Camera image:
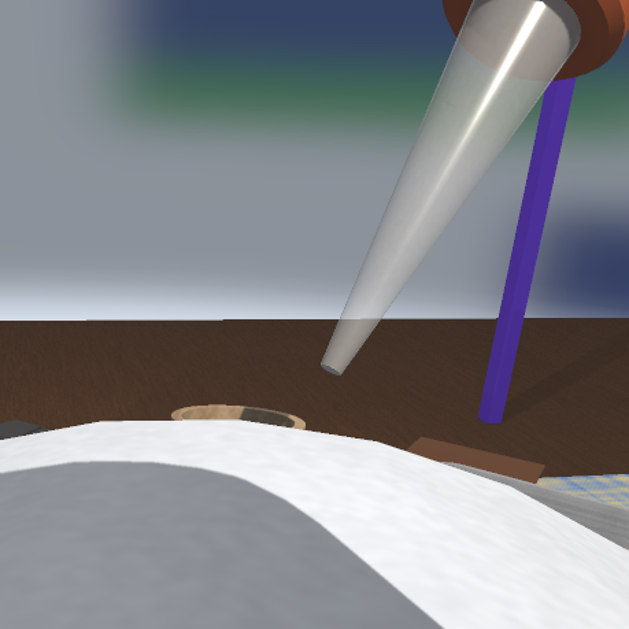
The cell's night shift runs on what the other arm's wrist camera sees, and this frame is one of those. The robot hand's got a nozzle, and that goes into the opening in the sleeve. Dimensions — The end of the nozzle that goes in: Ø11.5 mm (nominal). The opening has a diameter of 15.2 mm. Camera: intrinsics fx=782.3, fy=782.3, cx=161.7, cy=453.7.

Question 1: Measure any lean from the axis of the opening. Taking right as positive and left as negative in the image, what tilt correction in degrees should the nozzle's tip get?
23.8°

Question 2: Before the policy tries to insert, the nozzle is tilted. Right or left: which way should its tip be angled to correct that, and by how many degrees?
Right, 23.8 degrees

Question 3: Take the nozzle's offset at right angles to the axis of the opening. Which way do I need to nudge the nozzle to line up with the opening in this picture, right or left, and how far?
Left, 10 mm

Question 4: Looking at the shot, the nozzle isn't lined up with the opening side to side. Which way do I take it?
Left

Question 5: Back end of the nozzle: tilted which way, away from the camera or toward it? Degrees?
Away from the camera, 19.7°

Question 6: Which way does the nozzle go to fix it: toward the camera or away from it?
Away from the camera, 22 mm.

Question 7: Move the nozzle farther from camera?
Yes

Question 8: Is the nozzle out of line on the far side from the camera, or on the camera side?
On the camera side, 22 mm.
